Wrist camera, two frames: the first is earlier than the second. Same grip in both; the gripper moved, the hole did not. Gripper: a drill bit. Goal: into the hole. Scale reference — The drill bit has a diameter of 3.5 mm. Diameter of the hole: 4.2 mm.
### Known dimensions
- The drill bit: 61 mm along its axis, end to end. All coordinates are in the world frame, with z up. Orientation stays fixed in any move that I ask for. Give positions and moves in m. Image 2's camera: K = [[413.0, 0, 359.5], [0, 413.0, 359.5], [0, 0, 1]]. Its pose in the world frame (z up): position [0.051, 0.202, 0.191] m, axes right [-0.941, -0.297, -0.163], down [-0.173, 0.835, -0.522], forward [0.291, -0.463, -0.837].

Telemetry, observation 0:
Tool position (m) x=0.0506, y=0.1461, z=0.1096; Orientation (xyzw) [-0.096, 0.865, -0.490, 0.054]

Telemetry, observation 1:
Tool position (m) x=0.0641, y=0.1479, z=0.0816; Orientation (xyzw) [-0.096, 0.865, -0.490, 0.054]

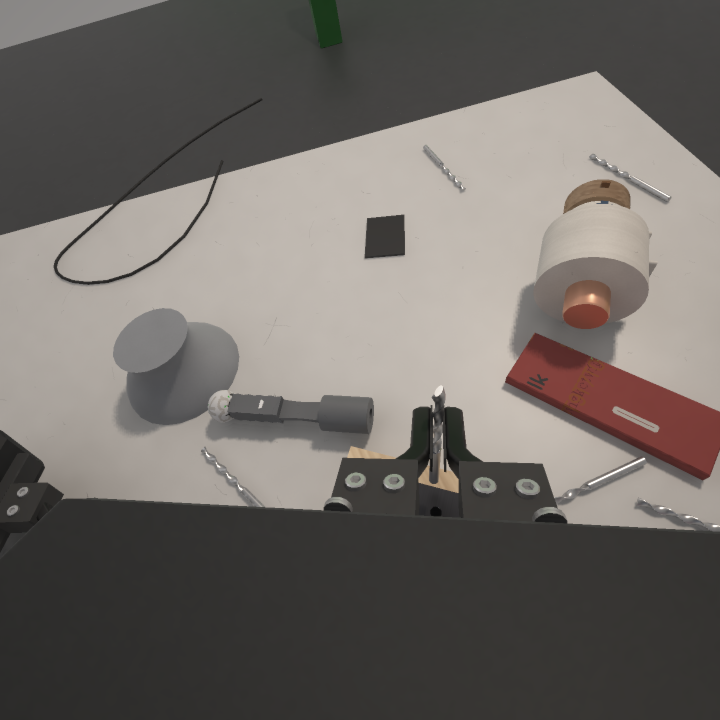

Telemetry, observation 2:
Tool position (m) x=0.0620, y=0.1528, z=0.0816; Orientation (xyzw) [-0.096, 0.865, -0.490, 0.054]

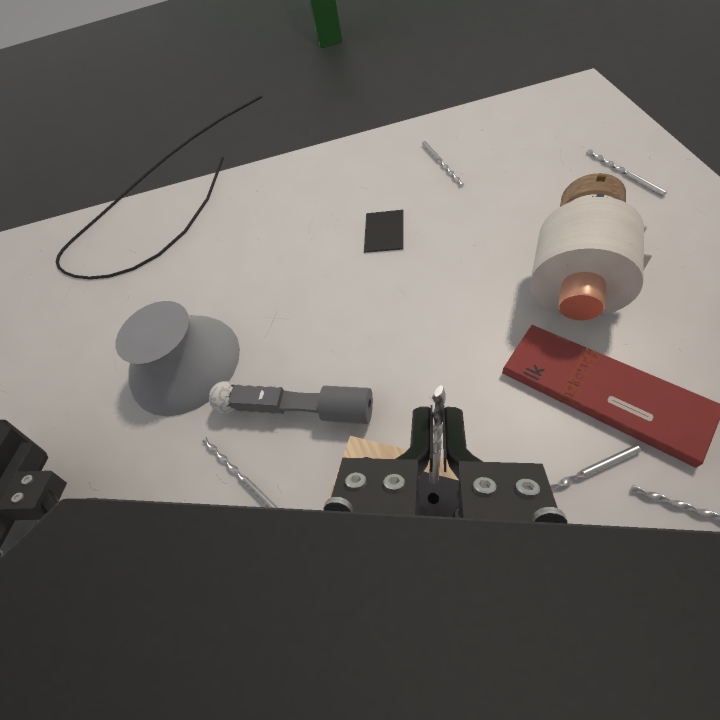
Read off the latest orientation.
[-0.096, 0.865, -0.490, 0.054]
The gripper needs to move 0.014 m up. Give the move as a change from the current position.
x=0.0000, y=0.0000, z=0.0140
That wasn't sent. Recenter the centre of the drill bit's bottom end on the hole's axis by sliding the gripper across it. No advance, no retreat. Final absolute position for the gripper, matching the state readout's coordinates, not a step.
x=0.0616, y=0.1564, z=0.0816
